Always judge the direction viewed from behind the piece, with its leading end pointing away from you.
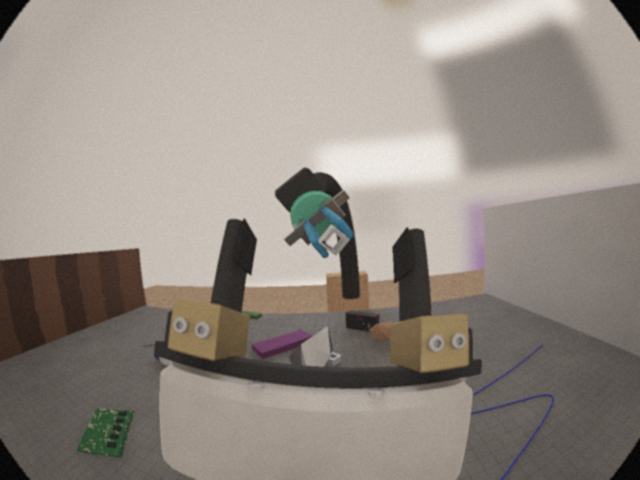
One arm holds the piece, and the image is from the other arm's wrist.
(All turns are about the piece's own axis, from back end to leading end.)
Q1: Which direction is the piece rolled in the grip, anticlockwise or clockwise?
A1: clockwise

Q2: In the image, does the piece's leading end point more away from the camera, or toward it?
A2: toward

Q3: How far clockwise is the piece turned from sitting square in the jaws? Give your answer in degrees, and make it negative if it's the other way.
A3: 12.8
